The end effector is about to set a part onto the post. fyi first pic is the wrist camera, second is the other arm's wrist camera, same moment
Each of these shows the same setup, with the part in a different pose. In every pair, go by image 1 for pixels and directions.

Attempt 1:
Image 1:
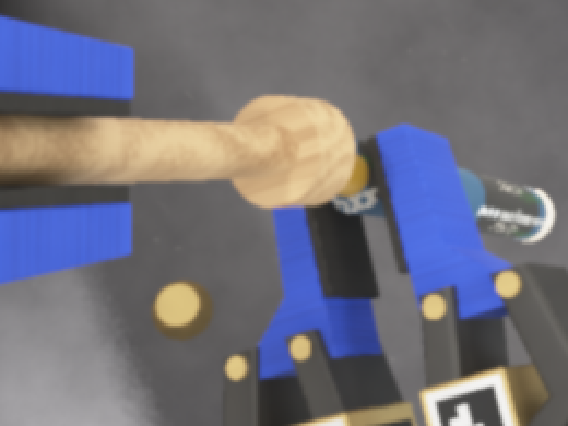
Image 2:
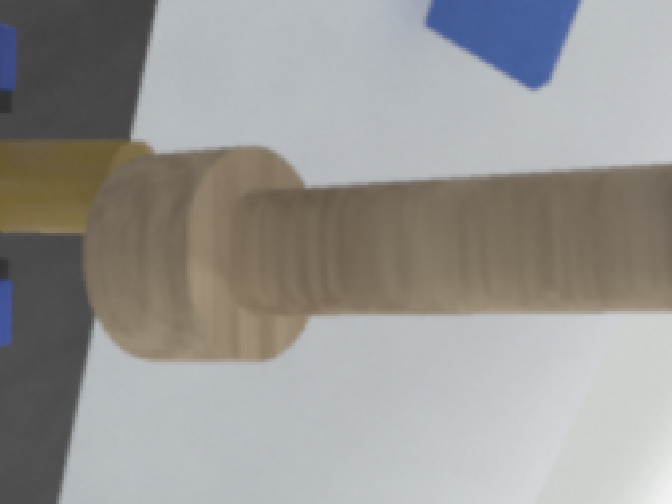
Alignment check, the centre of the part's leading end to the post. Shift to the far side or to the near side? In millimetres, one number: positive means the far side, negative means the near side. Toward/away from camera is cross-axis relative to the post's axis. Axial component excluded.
5.8

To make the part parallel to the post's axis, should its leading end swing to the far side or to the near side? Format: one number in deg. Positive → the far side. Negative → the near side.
0
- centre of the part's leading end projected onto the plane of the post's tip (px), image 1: (313, 153)
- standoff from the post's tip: 1.3 mm

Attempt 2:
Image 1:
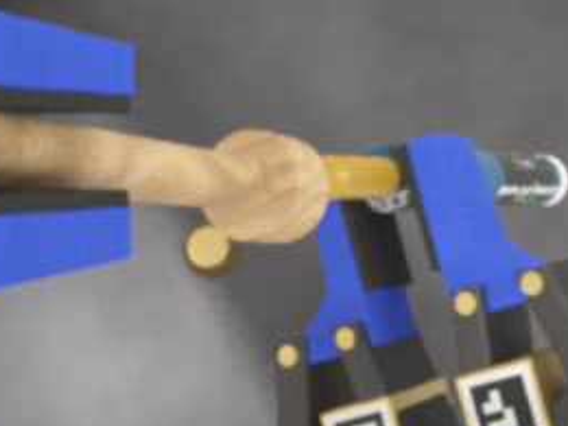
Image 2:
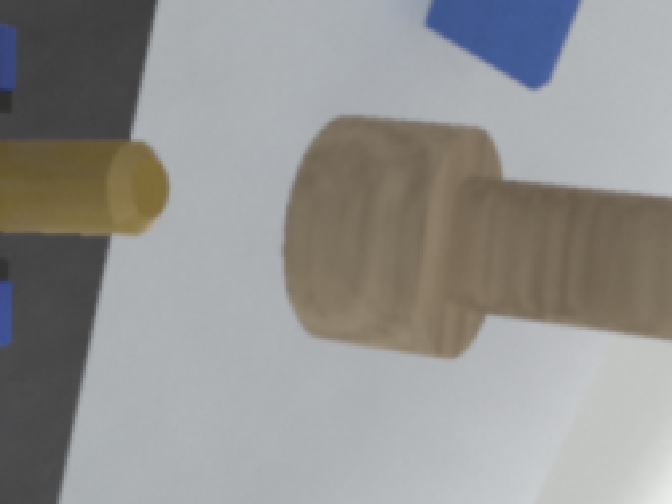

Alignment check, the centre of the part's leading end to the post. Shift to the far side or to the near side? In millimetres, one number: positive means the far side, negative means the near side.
3.9

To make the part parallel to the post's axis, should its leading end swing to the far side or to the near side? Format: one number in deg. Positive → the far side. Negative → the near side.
-4
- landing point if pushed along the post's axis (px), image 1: (341, 189)
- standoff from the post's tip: 21.3 mm

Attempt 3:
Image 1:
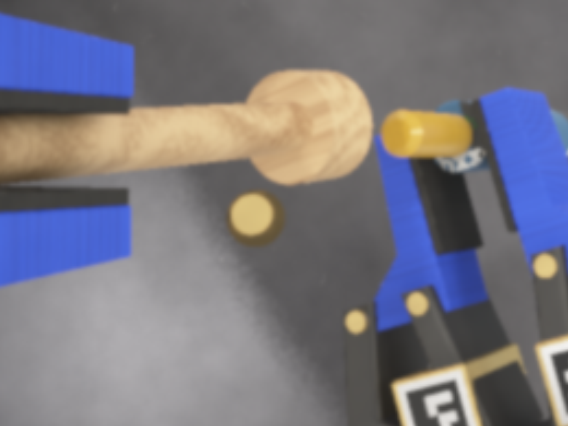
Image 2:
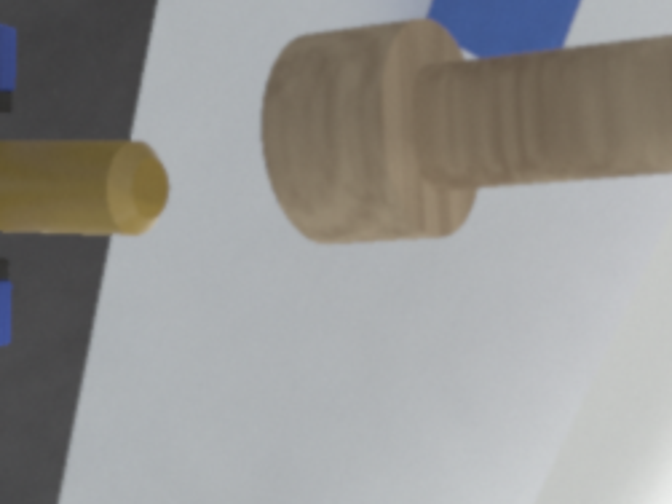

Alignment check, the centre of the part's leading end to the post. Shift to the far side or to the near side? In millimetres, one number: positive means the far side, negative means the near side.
-5.3

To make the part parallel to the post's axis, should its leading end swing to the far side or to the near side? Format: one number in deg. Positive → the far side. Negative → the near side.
4
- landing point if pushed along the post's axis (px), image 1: (373, 127)
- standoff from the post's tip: 16.1 mm
